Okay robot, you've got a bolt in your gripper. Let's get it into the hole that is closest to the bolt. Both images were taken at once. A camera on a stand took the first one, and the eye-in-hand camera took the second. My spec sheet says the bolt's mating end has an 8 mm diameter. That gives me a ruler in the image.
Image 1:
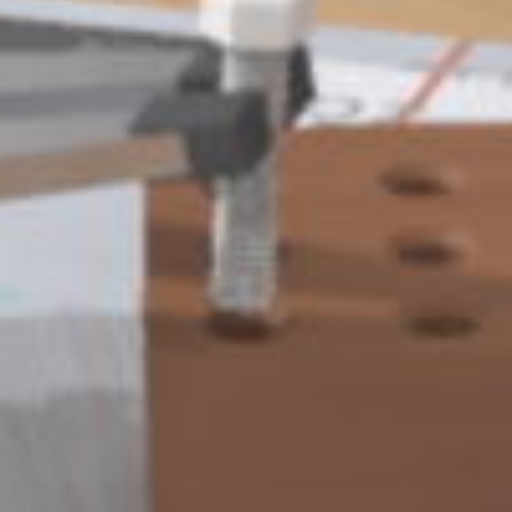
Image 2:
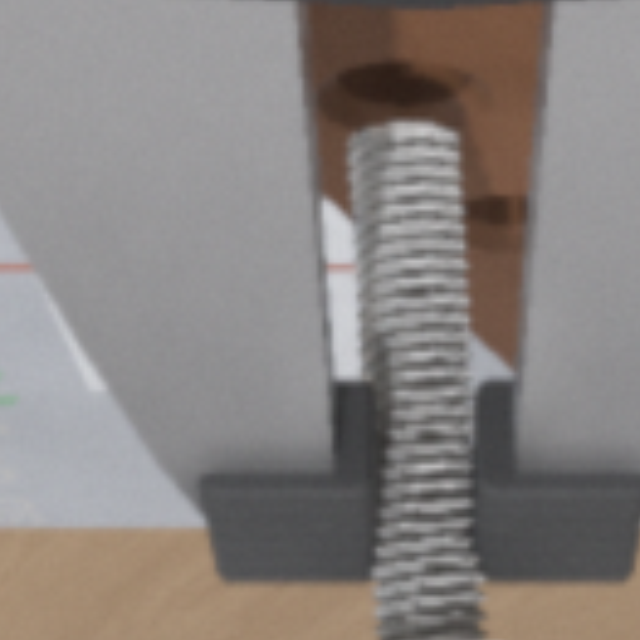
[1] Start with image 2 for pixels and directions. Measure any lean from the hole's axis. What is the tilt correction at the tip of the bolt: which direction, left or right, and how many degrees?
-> Right, 3°

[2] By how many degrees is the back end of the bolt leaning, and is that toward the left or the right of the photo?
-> 3°, toward the right.

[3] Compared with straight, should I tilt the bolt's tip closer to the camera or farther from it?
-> Farther from the camera.

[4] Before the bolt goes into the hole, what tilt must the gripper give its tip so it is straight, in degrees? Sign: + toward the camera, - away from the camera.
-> -3°
